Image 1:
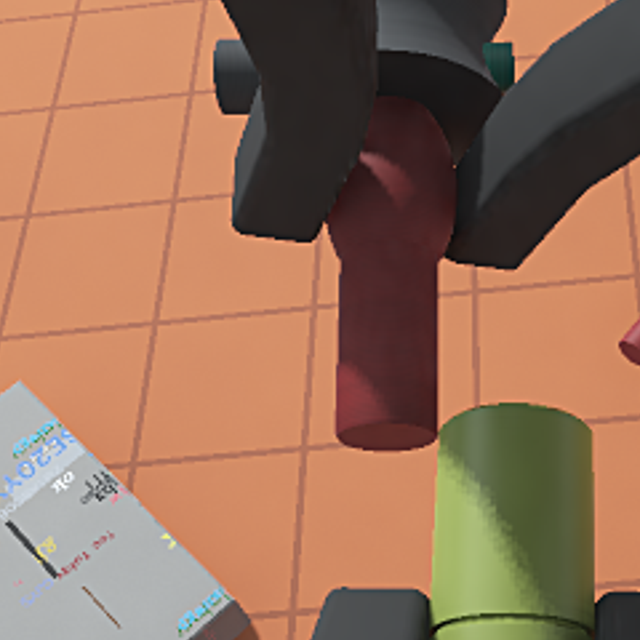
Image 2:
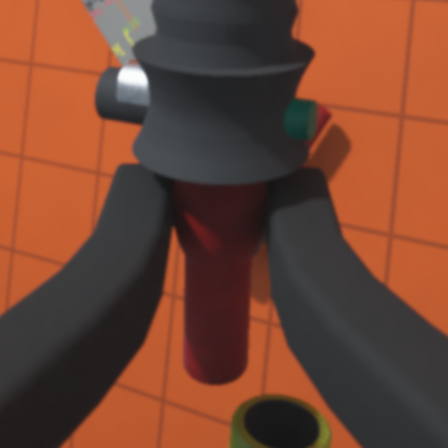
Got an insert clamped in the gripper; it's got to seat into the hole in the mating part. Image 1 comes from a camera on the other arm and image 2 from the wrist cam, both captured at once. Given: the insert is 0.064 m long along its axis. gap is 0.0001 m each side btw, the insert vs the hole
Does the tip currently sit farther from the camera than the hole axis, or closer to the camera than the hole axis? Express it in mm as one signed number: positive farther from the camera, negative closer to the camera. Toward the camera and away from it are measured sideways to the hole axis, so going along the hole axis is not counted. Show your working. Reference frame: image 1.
Image 1: tip at (387, 438), hole at (516, 432)
Image 2: tip at (215, 363), hole at (281, 423)
Let g be the gap along the axis, d the offset away from image 1's camera, and s the offset to the right in image 1
s ≈ -10.2 mm
In image 1 it looks -0.6 mm out along the axis: 0.92 g - 0.4 d - 0.02 s = -0.6
In image 2 it looks 5.3 mm out along the axis: 0.82 g + 0.57 d - 0.08 s = 5.3
Solving: g = 1.6 mm, d = 5.6 mm
Answer: 5.6

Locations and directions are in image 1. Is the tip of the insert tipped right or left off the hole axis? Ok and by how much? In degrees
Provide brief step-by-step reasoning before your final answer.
Tip at (387, 438)
30 mm back along its center line: (391, 115)
If it were straight, that would be at (408, 136)
The difference has a component of 15.9 px left
At about 11.14 px/mm, that's 15.9 / 11.14 = 1.4 mm
Its rear end leans asin(1.4 / 30) = 3° that way, so its tip points right
Answer: 3° right

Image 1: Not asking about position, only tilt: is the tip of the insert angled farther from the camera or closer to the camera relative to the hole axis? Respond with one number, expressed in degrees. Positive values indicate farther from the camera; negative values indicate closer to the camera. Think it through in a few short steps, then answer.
Tip at (387, 438)
30 mm back along its center line: (391, 115)
If it were straight, that would be at (408, 136)
The difference has a component of 21.7 px closer to the camera
At about 6.7 px/mm, that's 21.7 / 6.7 = 3.2 mm
Its rear end leans asin(3.2 / 30) = 6° that way, so its tip points farther from the camera
Answer: 6
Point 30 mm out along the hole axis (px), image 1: (522, 118)
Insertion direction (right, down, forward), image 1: [0.00, 0.89, -0.46]
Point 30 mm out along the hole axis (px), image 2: (311, 179)
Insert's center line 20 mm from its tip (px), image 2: (219, 221)
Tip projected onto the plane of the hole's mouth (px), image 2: (214, 374)
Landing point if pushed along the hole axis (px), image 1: (385, 455)

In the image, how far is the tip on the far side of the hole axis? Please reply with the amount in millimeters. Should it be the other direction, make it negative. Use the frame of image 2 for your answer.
7.5

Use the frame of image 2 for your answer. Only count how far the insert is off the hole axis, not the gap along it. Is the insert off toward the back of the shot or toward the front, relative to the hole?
Toward the back

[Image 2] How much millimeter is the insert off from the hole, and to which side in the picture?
8.9 mm to the left

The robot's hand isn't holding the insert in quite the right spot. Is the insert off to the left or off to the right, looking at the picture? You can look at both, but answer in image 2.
It's off to the left.
